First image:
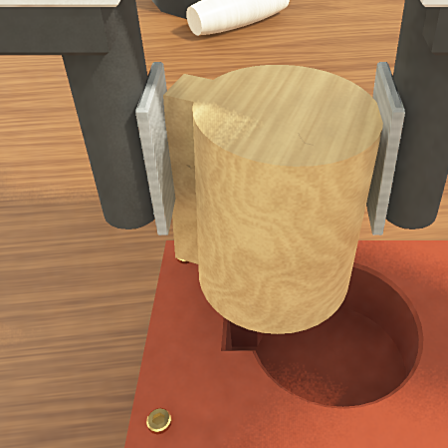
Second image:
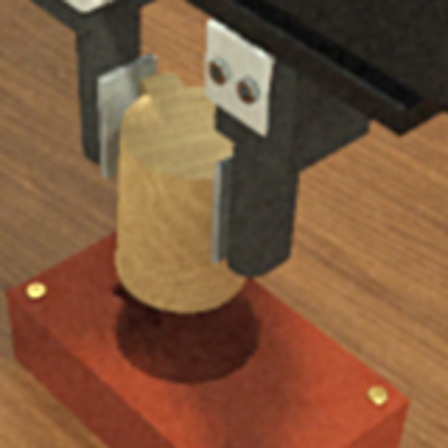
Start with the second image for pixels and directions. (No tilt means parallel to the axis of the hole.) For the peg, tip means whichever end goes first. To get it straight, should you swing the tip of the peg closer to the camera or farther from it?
closer
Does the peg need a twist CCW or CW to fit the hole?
It needs an 18° twist CCW.
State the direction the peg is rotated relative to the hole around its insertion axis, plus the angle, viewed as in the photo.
clockwise, 18°
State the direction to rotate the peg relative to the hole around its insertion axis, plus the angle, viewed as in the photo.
counterclockwise, 18°
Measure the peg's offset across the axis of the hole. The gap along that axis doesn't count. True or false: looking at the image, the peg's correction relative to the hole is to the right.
True
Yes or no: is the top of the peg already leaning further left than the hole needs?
no
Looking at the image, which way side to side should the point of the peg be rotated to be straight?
Right
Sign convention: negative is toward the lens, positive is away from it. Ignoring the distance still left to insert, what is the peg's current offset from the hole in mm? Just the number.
15.6
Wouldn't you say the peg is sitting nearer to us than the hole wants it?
No
